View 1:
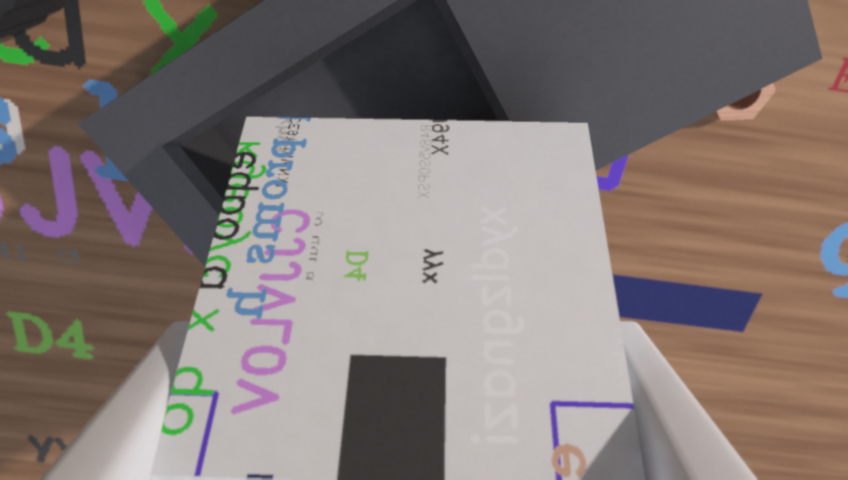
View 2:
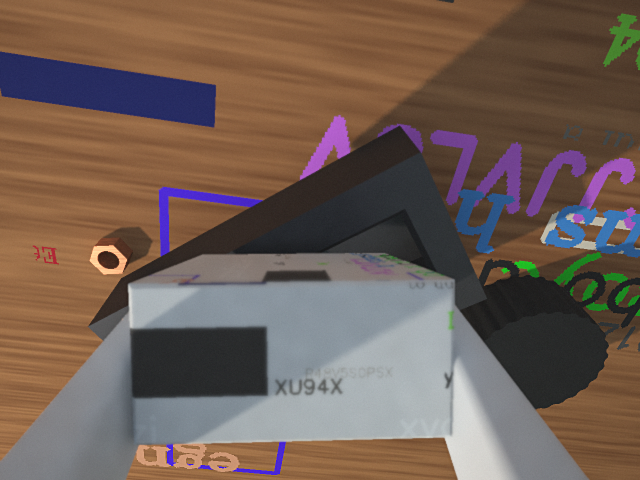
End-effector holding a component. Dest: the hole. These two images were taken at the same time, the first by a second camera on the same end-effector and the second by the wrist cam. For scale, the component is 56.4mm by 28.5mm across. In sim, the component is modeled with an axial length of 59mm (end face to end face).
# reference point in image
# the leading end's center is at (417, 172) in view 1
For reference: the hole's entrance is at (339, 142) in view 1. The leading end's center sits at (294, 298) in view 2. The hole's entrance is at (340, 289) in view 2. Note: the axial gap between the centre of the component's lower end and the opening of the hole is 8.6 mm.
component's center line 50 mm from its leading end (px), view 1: (403, 446)
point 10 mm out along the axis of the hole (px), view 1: (333, 162)
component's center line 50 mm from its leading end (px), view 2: (294, 348)
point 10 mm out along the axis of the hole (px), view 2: (342, 308)
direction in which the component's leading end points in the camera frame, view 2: [-0.03, -0.06, 1.00]
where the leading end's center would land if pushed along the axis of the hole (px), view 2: (294, 283)
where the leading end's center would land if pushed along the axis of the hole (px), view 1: (417, 155)

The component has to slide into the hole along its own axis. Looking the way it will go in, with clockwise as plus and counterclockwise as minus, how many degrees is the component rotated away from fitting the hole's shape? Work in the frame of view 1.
+30°

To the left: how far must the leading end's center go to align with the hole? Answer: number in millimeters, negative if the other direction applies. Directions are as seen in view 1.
15.5

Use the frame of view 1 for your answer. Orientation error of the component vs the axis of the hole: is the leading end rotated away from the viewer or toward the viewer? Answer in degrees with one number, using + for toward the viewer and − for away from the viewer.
26

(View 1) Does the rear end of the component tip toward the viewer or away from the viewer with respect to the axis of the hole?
away
